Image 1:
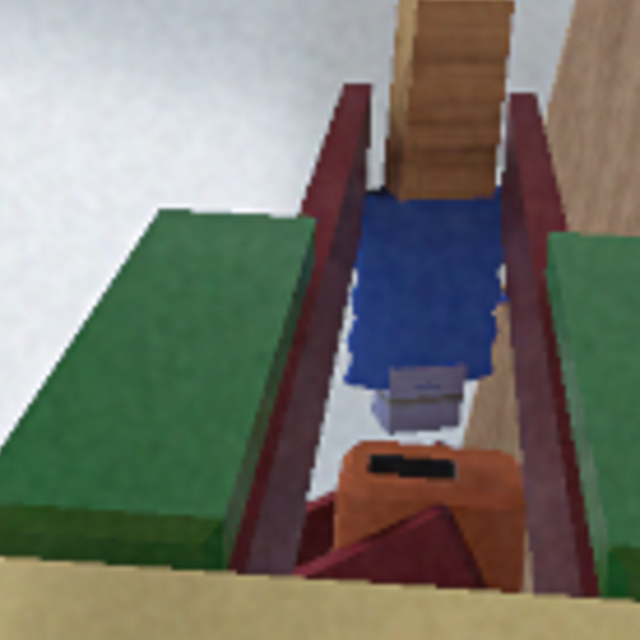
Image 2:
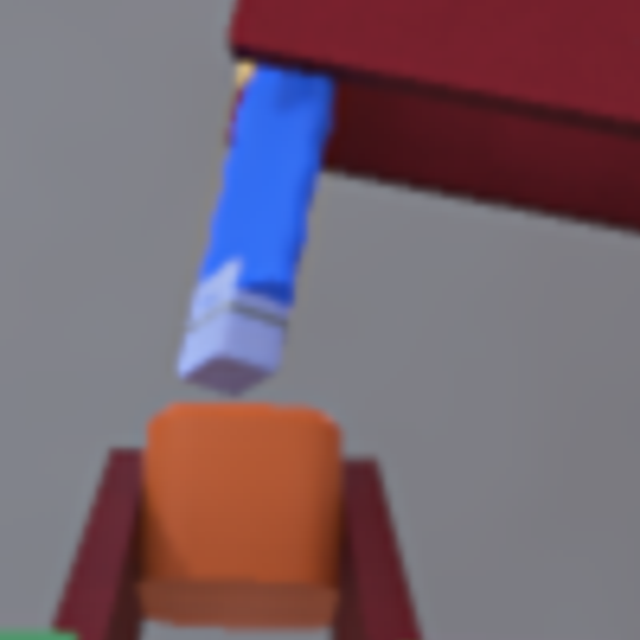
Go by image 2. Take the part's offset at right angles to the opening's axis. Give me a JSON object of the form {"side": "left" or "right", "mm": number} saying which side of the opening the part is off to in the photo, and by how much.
{"side": "left", "mm": 3.4}
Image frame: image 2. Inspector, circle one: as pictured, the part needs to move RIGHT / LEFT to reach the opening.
Right
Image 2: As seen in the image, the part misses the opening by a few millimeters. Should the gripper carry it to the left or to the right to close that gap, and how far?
To the right, 3.4 mm
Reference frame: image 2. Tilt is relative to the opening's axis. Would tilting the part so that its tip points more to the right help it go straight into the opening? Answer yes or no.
yes
